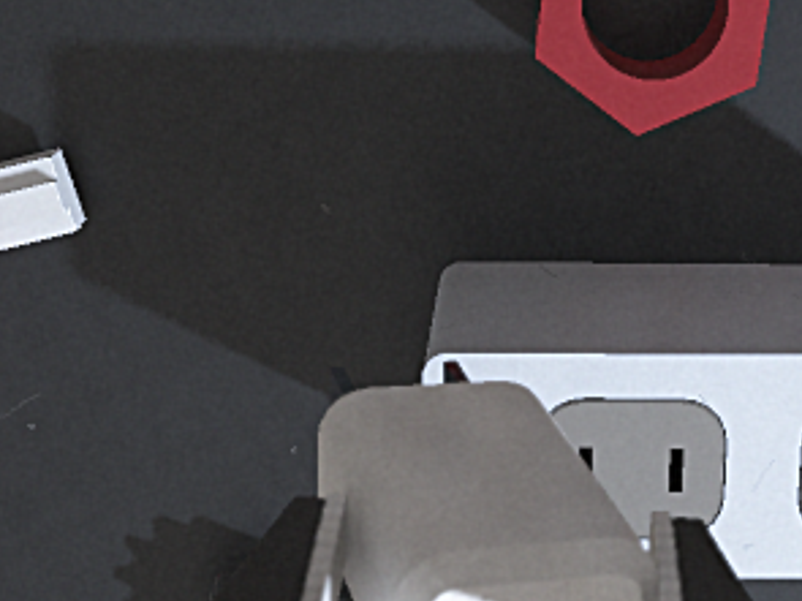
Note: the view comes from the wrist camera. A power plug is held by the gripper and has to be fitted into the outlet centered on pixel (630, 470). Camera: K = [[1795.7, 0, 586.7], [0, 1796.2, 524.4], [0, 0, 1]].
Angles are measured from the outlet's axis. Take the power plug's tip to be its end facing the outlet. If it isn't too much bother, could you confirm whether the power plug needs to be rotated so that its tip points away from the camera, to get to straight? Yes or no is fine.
Yes
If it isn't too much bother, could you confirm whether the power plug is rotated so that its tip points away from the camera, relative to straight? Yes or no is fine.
No
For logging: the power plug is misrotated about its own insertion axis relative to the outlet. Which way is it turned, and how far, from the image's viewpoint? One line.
clockwise 3 degrees
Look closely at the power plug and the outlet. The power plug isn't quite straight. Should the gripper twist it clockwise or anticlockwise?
anticlockwise
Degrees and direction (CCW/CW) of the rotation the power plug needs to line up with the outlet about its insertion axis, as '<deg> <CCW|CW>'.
3 CCW
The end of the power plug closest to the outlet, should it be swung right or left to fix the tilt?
It should be swung right.
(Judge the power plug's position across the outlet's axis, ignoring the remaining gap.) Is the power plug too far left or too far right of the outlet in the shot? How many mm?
Left, 30 mm
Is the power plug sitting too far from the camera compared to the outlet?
No
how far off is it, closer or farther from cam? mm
closer, 27 mm
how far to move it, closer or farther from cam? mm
farther, 27 mm
